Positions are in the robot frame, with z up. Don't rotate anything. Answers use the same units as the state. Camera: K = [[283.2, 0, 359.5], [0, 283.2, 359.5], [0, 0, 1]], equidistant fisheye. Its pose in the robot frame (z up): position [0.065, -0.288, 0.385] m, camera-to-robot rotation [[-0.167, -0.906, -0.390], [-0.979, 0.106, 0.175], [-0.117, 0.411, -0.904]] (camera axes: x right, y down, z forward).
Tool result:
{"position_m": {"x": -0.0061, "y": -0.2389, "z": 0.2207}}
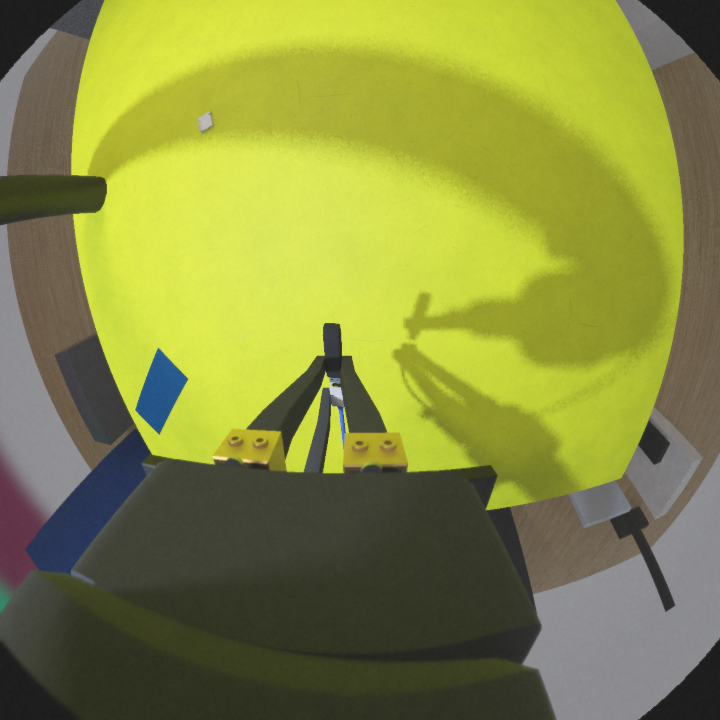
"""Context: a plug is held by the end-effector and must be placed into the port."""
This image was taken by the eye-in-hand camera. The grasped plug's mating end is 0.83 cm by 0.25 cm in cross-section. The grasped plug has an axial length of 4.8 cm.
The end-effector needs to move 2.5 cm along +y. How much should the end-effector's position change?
{"x": 0.0000, "y": 0.0250, "z": 0.0000}
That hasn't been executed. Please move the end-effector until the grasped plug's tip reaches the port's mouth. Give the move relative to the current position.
{"x": -0.0058, "y": 0.0000, "z": -0.0055}
